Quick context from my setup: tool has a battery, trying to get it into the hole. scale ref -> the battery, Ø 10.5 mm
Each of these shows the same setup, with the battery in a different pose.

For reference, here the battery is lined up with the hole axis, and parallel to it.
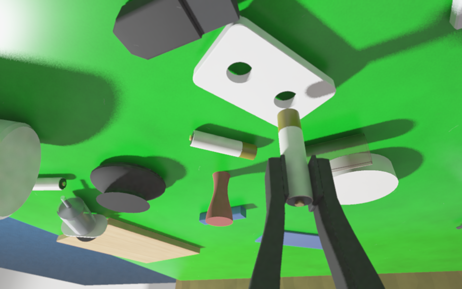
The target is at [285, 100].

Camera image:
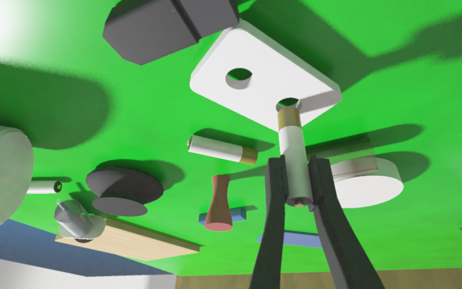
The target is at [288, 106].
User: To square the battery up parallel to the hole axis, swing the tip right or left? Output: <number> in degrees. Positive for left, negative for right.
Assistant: 0
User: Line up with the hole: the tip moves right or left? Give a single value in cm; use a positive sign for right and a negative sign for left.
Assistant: 0.06

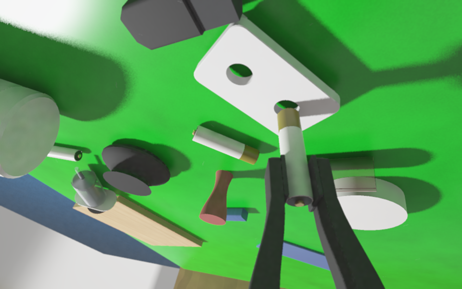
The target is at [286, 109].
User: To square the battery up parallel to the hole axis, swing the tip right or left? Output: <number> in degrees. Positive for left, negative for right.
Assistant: -12
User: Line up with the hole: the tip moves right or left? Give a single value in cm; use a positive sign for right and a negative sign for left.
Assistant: -0.11

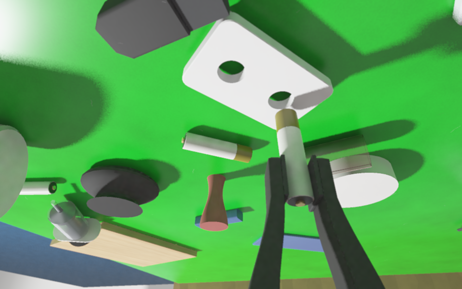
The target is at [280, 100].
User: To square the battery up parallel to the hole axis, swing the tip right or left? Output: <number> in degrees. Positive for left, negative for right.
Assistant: -1
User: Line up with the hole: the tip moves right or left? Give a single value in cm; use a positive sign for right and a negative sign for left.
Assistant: -0.14

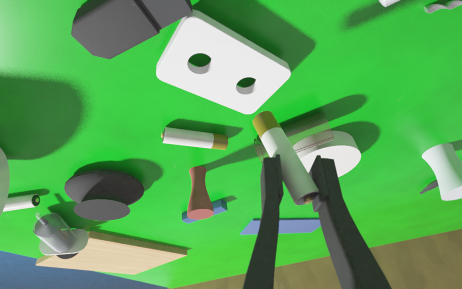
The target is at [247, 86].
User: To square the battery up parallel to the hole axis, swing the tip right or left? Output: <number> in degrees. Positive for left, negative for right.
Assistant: -12
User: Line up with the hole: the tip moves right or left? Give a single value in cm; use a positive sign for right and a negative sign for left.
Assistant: -0.36

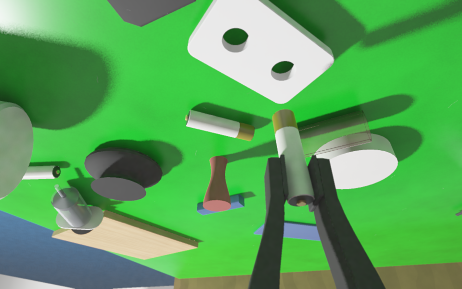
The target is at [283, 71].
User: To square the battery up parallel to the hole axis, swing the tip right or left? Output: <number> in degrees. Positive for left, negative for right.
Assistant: -3
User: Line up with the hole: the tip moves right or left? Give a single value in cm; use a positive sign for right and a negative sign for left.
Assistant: 0.32

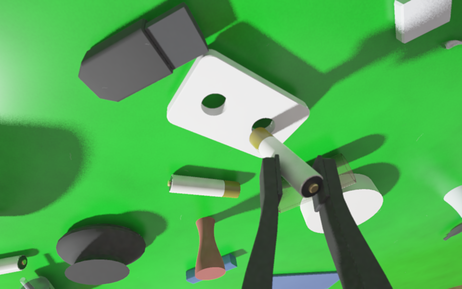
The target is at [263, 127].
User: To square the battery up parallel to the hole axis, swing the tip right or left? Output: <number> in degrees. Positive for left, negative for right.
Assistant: -17
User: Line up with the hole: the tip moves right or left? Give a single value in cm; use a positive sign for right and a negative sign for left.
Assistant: 0.39

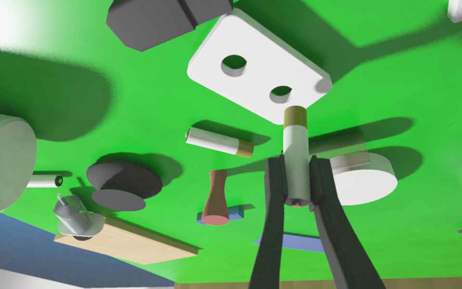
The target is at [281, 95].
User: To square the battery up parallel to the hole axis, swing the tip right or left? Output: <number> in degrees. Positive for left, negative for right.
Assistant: 6
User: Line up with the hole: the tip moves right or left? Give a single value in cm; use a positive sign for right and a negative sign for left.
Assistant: -0.53
